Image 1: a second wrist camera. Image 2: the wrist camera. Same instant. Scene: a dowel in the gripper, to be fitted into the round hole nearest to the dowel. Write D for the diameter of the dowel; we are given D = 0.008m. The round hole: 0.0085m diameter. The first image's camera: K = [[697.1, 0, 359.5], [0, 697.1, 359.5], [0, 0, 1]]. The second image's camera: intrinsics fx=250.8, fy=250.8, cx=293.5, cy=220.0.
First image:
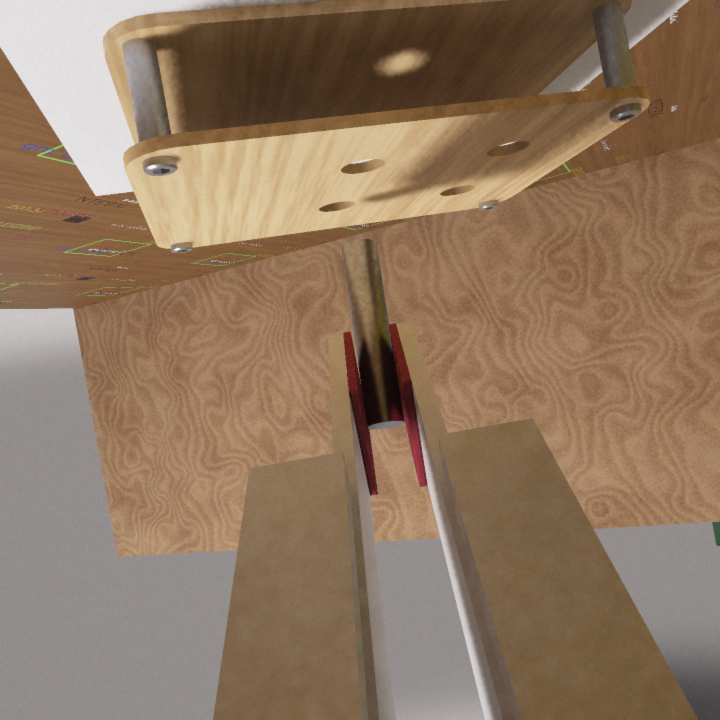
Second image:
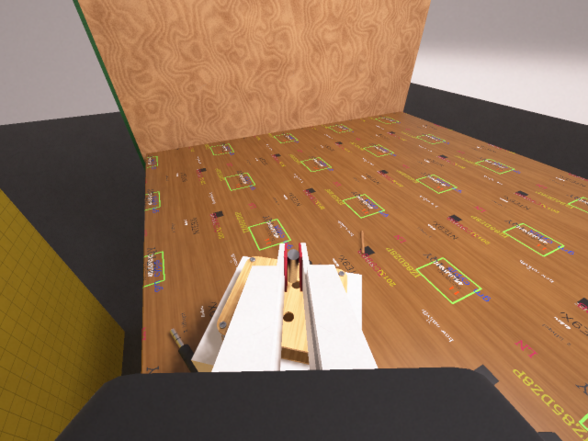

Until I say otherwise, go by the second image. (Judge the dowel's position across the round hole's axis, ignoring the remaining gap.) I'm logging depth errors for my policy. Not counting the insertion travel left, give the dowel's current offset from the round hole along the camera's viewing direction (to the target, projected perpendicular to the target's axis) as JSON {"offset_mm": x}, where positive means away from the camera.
{"offset_mm": -2}

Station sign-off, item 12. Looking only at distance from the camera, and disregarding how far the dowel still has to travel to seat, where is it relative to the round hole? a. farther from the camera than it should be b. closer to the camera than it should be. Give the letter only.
b

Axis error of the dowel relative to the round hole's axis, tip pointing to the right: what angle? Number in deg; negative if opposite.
-2

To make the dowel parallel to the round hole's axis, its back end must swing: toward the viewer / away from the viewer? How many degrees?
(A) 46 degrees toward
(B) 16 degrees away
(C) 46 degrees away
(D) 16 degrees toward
B

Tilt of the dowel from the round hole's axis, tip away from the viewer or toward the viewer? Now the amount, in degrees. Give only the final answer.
16 degrees away

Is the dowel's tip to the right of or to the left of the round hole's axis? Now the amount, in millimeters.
3 mm left

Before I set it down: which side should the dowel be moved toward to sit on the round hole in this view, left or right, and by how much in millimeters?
Right, 3 millimeters
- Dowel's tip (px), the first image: [359, 246]
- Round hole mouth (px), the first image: [336, 206]
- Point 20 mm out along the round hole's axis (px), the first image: [352, 293]
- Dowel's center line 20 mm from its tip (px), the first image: [371, 330]
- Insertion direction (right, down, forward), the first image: [-0.18, -0.98, 0.00]
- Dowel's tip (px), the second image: [292, 278]
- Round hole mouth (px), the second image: [296, 284]
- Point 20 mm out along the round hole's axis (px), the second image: [296, 268]
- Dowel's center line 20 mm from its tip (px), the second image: [292, 267]
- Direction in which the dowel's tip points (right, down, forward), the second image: [-0.02, 0.58, 0.82]
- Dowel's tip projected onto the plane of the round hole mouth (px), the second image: [292, 286]
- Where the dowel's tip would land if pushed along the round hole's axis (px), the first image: [351, 202]
